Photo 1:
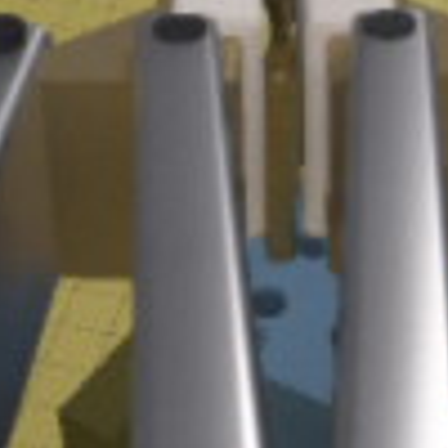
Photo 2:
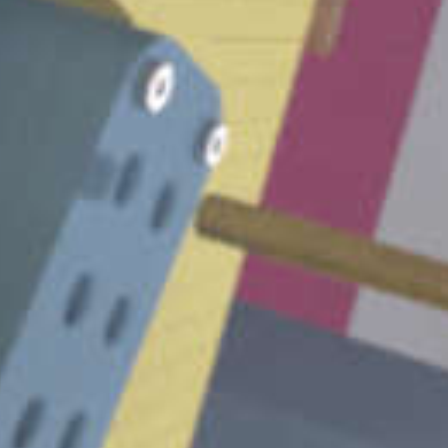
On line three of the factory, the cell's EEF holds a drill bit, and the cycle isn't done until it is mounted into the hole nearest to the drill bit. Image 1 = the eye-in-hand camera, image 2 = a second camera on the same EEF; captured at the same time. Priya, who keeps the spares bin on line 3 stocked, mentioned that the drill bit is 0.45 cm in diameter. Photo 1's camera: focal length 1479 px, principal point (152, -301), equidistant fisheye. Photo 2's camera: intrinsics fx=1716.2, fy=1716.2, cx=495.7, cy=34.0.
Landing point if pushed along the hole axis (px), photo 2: (135, 191)
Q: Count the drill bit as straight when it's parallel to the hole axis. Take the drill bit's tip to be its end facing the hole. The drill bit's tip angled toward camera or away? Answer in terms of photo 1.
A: toward
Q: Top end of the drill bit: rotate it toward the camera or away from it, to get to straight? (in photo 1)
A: Toward
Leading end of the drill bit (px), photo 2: (201, 213)
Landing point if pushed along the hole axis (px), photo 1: (280, 290)
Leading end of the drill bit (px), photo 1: (281, 253)
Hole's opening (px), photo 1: (266, 301)
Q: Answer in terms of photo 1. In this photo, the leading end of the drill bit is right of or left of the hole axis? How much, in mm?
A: 1.8 mm right
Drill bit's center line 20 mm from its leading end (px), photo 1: (280, 135)
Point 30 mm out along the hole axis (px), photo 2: (419, 275)
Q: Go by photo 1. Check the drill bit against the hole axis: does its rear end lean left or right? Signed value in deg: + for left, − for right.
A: +0.4
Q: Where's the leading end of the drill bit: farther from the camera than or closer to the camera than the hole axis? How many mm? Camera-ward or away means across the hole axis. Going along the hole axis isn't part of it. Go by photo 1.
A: 2.0 mm farther
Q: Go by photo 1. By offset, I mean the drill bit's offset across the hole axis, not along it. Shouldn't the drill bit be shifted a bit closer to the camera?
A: Yes
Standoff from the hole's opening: 7.1 mm
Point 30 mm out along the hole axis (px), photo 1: (266, 134)
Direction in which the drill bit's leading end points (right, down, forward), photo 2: [-0.95, -0.26, 0.14]
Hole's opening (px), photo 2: (129, 180)
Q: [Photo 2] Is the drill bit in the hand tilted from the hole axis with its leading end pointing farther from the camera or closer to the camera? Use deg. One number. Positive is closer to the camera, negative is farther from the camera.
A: +2.4
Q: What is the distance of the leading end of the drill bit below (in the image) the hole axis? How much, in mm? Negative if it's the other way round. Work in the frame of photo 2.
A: +0.9
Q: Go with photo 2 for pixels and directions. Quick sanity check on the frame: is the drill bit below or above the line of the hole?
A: Below
